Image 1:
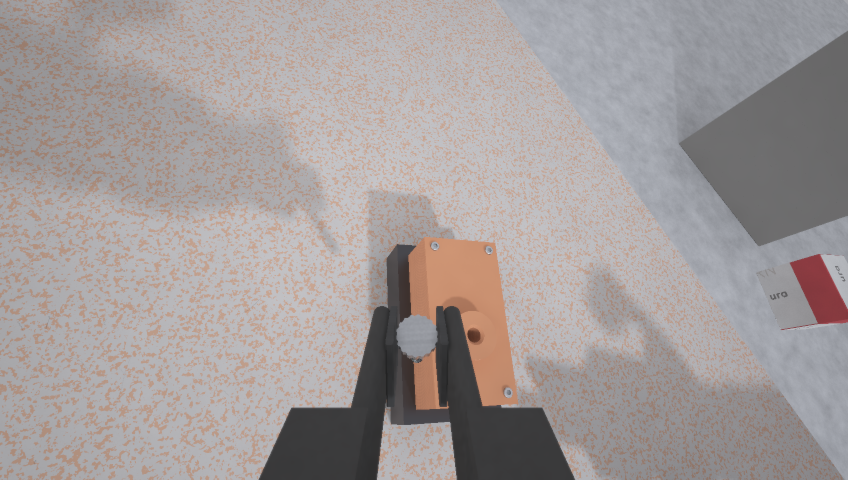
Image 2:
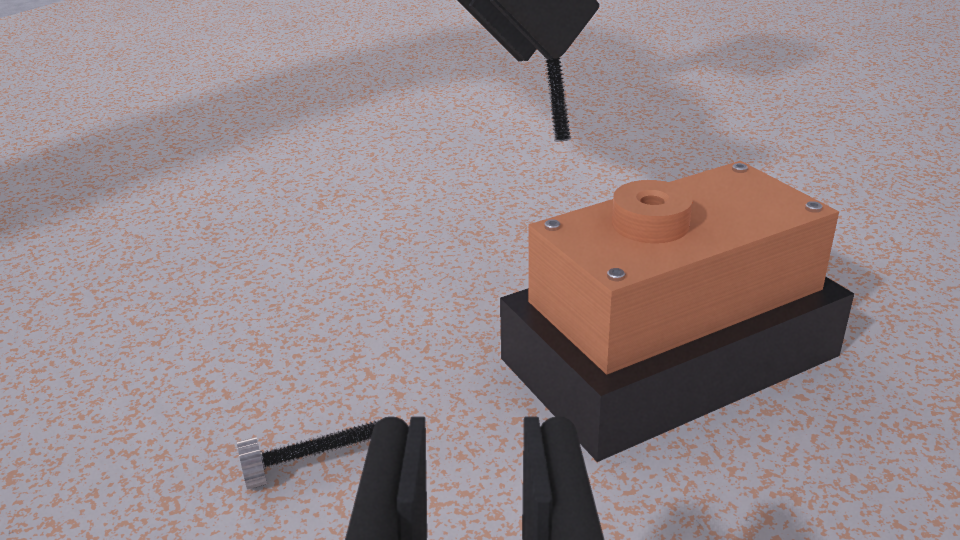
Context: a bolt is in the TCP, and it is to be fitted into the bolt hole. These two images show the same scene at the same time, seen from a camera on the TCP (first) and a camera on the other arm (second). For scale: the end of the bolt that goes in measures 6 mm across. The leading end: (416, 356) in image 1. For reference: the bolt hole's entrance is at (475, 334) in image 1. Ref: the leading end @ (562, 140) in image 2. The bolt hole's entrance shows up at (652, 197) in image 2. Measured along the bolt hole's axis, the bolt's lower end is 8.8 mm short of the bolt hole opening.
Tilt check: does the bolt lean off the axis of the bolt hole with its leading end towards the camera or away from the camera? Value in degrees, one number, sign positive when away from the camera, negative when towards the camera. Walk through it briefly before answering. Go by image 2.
If it were straight, the bolt would be seen about 66° from end-on
It's seen about 83° from end-on
Its back end leans 83 - 66 = 17° away from the camera, so its leading end points towards the camera
Answer: -17
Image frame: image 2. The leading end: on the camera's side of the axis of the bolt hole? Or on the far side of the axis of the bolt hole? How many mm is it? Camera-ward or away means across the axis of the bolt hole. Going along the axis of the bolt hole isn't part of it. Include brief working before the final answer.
Image 2: leading end at (562, 140), bolt hole at (652, 197)
Image 1: leading end at (416, 356), bolt hole at (475, 334)
Let g be the gap along the axis, d the offset away from image 2's camera, and s the offset to the right in image 2
s ≈ -29.1 mm
In image 2 it looks 16.6 mm out along the axis: 0.89 g + 0.46 d + 0.03 s = 16.6
In image 1 it looks -0.6 mm across the axis (down is positive): -0.82 d - 0.57 s = -0.6
Solving: g = 8.8 mm, d = 21.0 mm
Answer: Far side, 21.0 mm
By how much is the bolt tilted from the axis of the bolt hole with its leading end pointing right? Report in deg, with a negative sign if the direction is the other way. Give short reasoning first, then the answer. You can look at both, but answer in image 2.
Leading end at (562, 140)
20 mm back along its center line: (555, 78)
If it were straight, that would be at (564, 81)
The difference has a component of 9.8 px left
At about 3.15 px/mm, that's 9.8 / 3.15 = 3.1 mm
Its back end leans asin(3.1 / 20) = 9° that way, so its leading end points right
Answer: 9
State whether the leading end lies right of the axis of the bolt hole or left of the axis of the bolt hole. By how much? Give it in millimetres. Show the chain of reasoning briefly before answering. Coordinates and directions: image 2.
Leading end at (562, 140), bolt hole at (652, 197)
Gap along the axis ≈ 8.8 mm
Pushed straight in, it lands at (562, 164)
Its miss has a component of 91.9 px left
Scale that way ≈ 3.16 px/mm
Offset = 91.9 / 3.16 = 29.1 mm
Answer: Left, 29.1 mm
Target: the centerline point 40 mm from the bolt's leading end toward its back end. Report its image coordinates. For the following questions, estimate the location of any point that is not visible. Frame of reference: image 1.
(417, 337)
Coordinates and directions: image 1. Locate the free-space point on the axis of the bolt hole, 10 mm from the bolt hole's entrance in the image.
(484, 330)
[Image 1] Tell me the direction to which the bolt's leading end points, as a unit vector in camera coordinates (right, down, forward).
[0.00, 0.43, 0.90]
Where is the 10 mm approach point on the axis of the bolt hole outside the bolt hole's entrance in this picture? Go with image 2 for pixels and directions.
(655, 167)
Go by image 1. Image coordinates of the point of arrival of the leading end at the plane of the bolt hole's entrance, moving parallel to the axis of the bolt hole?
(410, 358)
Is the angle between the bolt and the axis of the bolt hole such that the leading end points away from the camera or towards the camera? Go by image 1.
Away
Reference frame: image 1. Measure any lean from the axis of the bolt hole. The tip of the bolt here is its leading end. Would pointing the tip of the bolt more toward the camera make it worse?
No
